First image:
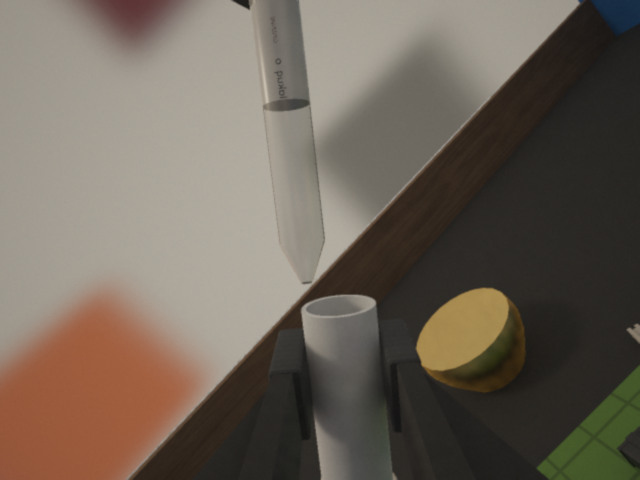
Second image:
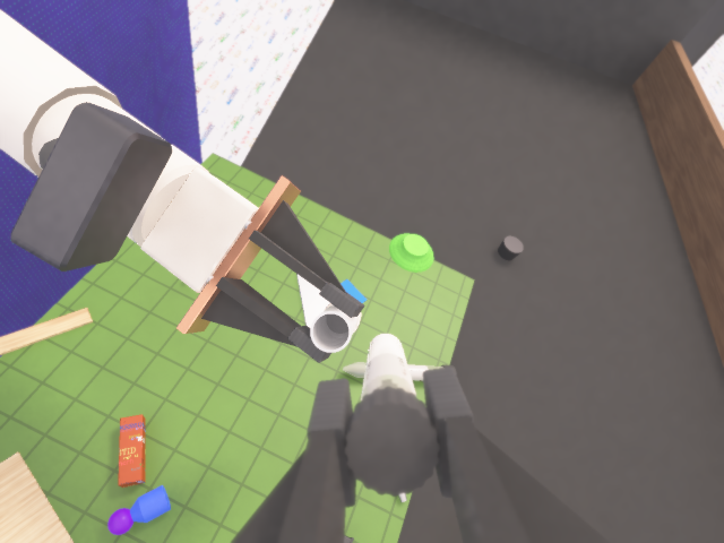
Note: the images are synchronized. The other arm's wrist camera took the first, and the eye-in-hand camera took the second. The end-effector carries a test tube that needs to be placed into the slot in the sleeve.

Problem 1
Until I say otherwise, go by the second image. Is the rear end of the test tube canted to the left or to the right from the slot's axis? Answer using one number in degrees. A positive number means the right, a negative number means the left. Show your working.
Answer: Tip at x=385, y=345
50 mm back along its center line: x=386, y=371
If it were straight, that would be at x=387, y=371
The difference has a component of 0.7 px to the left
At about 2.9 px/mm, that's 0.7 / 2.9 = 0.2 mm
Its rear end leans asin(0.2 / 50) = 0° that way
Answer: 0
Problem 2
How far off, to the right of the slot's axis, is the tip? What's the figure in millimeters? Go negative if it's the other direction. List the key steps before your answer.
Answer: Tip at x=385, y=345, slot at x=330, y=331
Gap along the axis ≈ 1.3 mm
Pushed straight in, it lands at x=385, y=344
Its miss has a component of 54.3 px to the right
Scale that way ≈ 2.14 px/mm
Offset = 54.3 / 2.14 = 25.4 mm
Answer: 25.4
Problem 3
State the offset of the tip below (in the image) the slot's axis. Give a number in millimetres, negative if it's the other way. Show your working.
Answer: Tip at x=385, y=345, slot at x=330, y=331
Gap along the axis ≈ 1.3 mm
Pushed straight in, it lands at x=385, y=344
Its miss has a component of 12.5 px toward the bottom of the picture
Scale that way ≈ 2.14 px/mm
Offset = 12.5 / 2.14 = 5.8 mm
Answer: 5.8
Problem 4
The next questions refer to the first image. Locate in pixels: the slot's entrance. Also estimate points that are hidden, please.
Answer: x=338, y=305
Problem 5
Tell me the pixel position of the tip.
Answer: x=306, y=282
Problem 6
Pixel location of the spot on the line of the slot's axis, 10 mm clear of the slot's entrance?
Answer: x=334, y=267
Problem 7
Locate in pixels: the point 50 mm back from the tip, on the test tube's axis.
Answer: x=288, y=126
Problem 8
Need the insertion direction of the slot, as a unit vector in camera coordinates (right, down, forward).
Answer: [0.11, 0.99, 0.11]
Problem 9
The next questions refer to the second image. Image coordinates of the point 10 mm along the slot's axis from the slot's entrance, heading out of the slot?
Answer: x=328, y=335
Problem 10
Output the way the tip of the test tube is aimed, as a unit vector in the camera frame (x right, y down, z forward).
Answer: [0.04, -0.01, 1.00]
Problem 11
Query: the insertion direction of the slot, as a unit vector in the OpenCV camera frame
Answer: [0.04, 0.00, 1.00]
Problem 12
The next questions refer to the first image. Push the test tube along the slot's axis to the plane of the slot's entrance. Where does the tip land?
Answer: x=307, y=286
